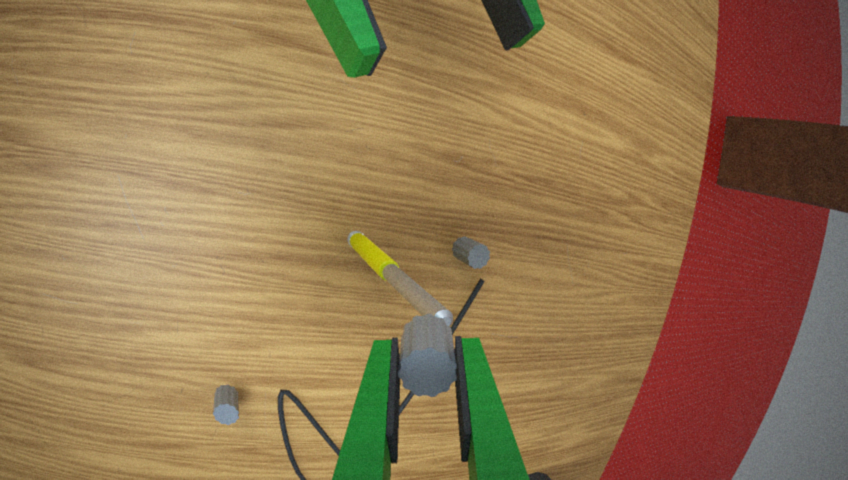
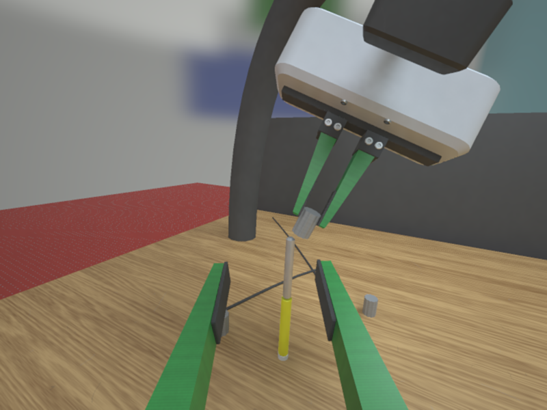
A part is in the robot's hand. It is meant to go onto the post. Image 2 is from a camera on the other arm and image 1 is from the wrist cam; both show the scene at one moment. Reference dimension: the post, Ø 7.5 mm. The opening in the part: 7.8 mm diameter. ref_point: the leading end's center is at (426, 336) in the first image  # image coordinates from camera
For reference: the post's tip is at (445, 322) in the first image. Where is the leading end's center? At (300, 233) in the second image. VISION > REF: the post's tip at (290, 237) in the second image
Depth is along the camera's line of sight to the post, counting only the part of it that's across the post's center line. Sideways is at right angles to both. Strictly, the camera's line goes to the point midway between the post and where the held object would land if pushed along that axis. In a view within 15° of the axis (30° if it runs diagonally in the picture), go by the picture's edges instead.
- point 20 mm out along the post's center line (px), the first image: (475, 349)
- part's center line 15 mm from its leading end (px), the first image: (427, 360)
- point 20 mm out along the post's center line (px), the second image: (292, 214)
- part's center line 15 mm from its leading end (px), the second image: (308, 218)
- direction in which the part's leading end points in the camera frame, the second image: [-0.41, 0.86, 0.30]
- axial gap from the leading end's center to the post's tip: 3 mm
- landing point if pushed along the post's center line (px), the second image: (300, 237)
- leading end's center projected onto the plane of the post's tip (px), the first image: (422, 332)

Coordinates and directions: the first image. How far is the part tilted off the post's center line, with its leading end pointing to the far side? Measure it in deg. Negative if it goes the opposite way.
15

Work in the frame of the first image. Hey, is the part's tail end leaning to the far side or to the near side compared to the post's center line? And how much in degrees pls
15° to the near side

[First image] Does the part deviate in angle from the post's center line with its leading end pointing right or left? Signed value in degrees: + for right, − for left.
17

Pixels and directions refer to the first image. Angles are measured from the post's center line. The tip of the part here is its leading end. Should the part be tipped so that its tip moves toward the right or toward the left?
Its tip should move toward the left.

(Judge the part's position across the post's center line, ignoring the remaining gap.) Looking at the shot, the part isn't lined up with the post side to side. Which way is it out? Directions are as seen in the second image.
Right

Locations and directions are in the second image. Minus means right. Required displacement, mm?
8 mm
